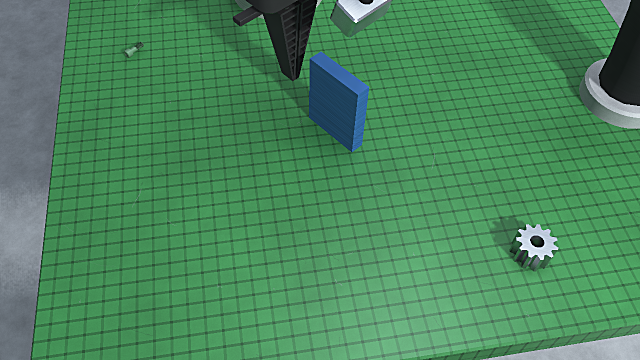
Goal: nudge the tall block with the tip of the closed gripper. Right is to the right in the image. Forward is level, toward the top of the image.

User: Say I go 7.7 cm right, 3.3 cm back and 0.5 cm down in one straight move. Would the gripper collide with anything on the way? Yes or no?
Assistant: Yes
